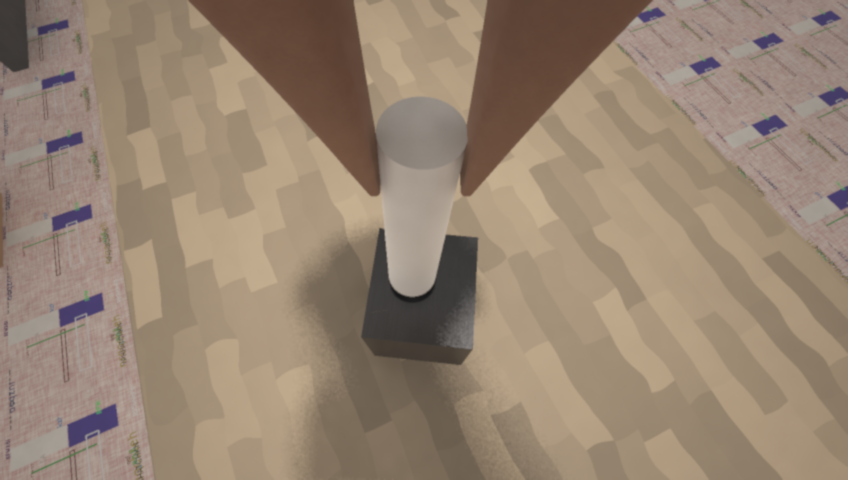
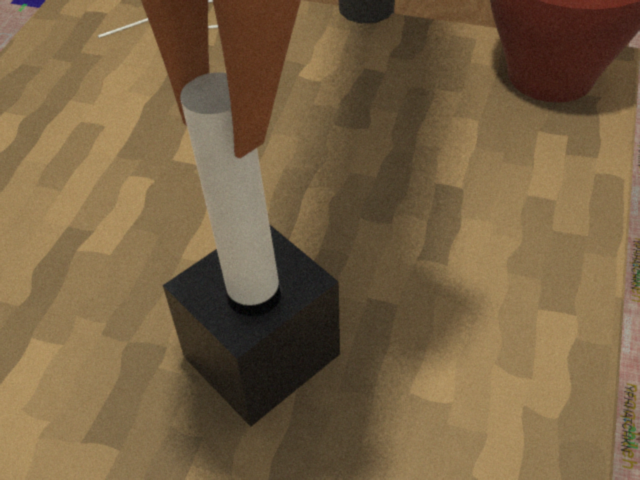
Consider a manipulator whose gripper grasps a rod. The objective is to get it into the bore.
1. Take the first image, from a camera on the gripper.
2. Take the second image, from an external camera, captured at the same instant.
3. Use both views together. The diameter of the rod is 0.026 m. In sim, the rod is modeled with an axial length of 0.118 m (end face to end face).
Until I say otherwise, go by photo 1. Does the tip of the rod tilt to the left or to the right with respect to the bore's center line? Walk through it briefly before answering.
Tip at [412, 273]
50 mm back along its center line: [414, 235]
If it were straight, that would be at [410, 235]
The difference has a component of 4.9 px to the right
At about 2.27 px/mm, that's 4.9 / 2.27 = 2.2 mm
Its top leans asin(2.2 / 50) = 3° that way, so its tip points to the left
Answer: left
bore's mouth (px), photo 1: [412, 278]
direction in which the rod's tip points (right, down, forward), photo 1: [-0.04, 0.42, 0.91]
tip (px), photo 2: [252, 283]
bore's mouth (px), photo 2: [254, 293]
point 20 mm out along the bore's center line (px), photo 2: [250, 268]
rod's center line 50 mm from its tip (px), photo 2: [238, 214]
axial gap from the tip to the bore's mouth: 8.1 mm
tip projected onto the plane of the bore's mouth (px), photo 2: [253, 293]
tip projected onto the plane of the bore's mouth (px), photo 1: [412, 278]
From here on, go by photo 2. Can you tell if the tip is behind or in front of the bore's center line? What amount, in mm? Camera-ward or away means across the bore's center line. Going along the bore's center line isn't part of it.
in front, 0.1 mm
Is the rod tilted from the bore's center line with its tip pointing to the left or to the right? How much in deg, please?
right, 2°
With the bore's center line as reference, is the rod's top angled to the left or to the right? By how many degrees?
left, 2°
